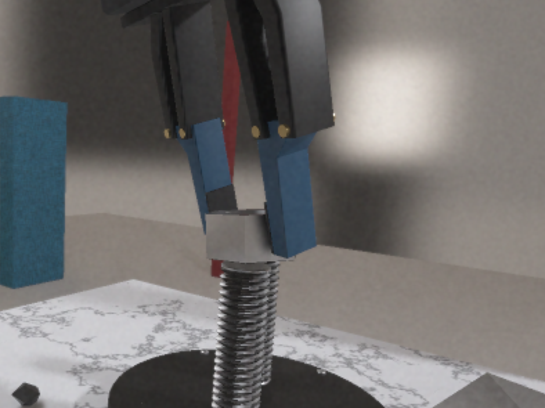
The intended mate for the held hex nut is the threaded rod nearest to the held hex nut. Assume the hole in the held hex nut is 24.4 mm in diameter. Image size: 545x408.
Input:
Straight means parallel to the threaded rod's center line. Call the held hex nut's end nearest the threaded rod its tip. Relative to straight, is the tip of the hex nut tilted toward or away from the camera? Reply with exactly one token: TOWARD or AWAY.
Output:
TOWARD
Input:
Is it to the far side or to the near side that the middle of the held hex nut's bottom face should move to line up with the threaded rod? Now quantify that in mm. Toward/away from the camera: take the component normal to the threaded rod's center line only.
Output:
Unclear from this view: probably between 4.0 mm to the near side and 10.0 mm to the far side. A closer look or another angle would help.
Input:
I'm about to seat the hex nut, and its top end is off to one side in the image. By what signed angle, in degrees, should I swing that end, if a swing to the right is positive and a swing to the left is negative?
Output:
4.9°
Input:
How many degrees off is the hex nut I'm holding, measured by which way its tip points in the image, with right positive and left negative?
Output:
4.9°
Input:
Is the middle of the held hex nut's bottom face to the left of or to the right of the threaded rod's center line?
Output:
right
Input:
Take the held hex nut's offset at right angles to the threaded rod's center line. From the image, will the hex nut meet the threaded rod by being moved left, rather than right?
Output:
Yes
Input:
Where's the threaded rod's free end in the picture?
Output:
[246, 264]
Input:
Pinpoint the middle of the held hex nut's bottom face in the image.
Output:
[252, 255]
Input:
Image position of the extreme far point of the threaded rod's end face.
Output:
[246, 260]
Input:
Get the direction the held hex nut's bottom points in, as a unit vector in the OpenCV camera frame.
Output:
[0.03, 0.99, 0.11]
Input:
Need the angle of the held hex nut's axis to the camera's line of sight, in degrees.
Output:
81.3 degrees
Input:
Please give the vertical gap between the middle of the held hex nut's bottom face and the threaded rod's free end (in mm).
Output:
5.1 mm
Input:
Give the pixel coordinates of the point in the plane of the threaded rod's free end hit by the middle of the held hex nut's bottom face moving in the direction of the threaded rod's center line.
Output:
[252, 266]
